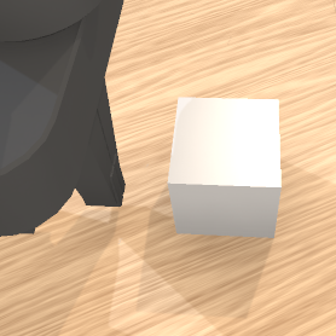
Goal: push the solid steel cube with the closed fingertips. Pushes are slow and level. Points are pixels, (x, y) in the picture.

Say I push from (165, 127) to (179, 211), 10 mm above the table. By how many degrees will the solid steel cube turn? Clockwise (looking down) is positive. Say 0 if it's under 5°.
-8
